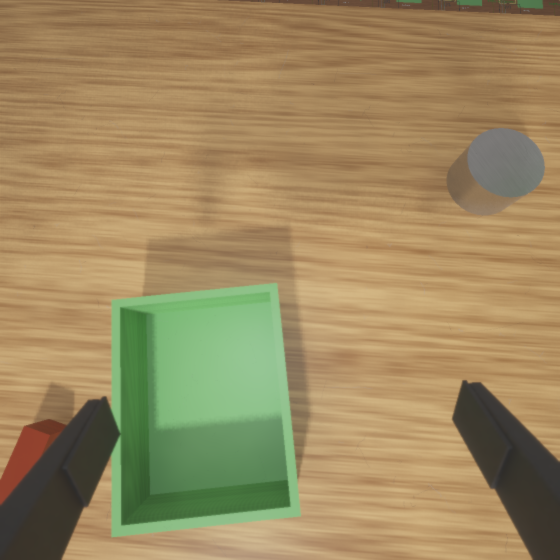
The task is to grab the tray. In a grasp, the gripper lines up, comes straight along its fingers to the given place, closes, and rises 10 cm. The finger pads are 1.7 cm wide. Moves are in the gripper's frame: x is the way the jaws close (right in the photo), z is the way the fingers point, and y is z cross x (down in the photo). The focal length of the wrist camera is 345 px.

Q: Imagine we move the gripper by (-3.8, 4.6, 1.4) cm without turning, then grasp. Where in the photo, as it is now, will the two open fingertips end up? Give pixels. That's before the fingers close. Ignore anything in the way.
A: (65, 469) and (324, 457)

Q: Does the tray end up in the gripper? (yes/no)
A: no
